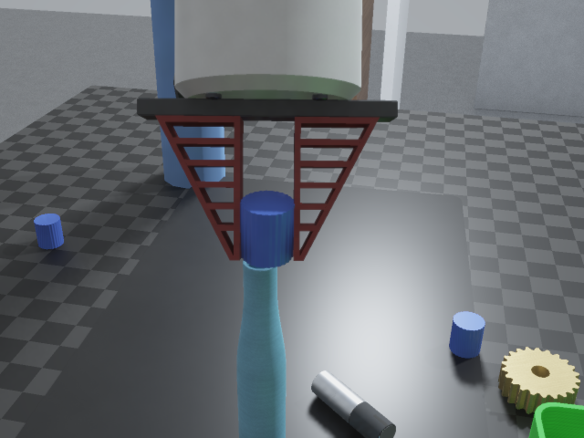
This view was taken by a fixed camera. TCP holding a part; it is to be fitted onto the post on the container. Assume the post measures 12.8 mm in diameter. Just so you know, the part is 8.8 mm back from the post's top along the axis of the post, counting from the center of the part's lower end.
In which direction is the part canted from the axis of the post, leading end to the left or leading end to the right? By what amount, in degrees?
1.2° left
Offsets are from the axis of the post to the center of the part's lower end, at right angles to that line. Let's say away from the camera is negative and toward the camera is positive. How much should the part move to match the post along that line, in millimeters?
-9.4 mm
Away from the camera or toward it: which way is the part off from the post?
toward
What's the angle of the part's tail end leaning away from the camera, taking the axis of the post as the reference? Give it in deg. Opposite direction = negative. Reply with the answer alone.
0.0
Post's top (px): [260, 261]
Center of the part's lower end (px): [266, 254]
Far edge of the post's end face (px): [260, 252]
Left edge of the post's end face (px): [242, 261]
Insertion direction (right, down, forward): [-0.01, 0.88, 0.48]
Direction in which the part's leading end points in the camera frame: [-0.03, 0.88, 0.47]
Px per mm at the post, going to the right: 2.7
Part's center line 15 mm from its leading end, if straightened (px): [266, 216]
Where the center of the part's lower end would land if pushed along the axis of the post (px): [267, 275]
